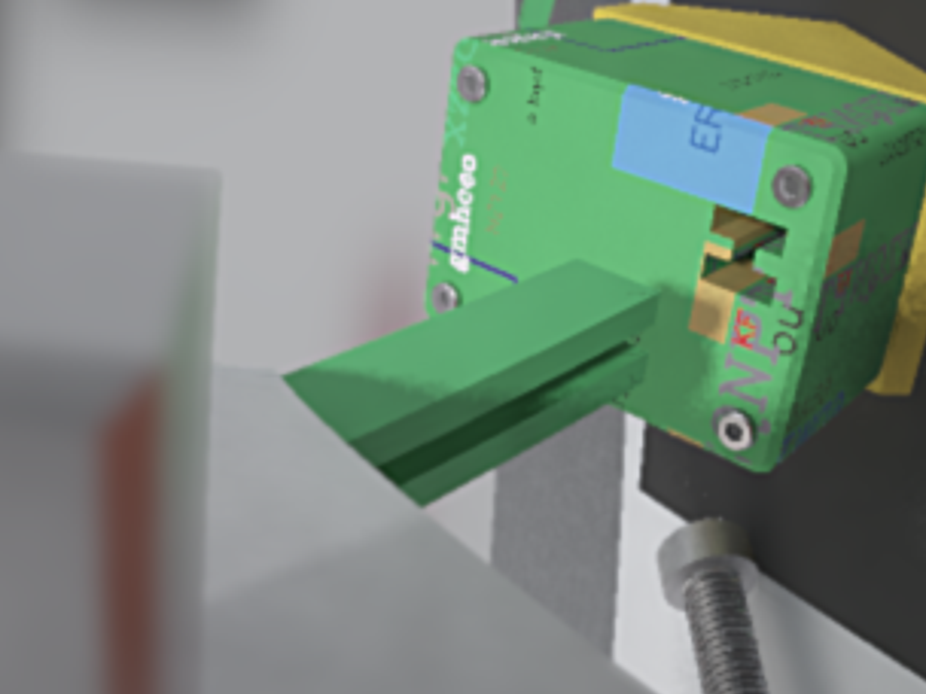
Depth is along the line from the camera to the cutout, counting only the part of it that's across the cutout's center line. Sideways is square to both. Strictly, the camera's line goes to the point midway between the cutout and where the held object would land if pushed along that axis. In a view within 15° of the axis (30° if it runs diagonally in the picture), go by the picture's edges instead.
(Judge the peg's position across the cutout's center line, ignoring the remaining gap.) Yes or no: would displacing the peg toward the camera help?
No

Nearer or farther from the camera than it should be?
nearer
